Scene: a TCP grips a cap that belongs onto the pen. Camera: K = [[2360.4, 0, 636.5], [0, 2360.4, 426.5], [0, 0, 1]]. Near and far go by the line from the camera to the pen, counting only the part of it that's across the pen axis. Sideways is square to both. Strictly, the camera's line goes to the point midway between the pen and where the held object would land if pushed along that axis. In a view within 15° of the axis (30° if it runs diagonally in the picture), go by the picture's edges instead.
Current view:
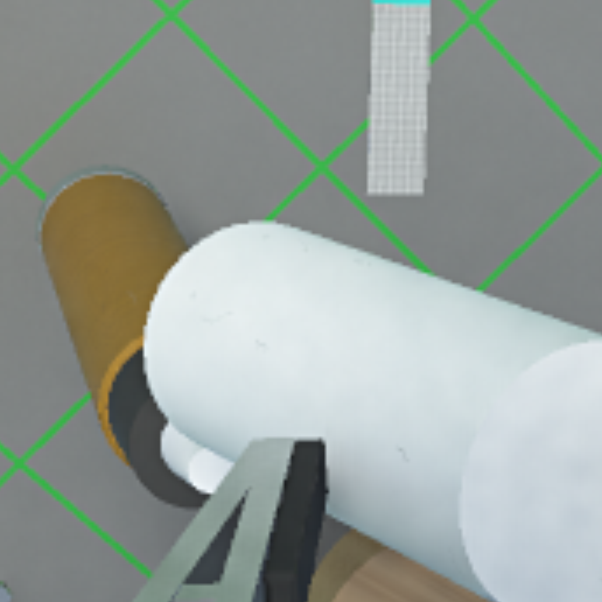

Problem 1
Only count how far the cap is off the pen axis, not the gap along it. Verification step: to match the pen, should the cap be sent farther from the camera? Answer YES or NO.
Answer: YES
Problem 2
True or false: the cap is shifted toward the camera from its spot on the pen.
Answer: True
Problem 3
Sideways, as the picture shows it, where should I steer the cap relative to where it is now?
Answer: Further left
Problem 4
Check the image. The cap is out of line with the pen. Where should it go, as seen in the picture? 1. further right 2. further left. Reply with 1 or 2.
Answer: 2
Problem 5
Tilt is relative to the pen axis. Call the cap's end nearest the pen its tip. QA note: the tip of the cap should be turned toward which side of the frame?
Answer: Right
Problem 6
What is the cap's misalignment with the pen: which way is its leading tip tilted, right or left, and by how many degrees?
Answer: Left, 17 degrees
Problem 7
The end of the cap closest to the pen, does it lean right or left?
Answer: It leans left.
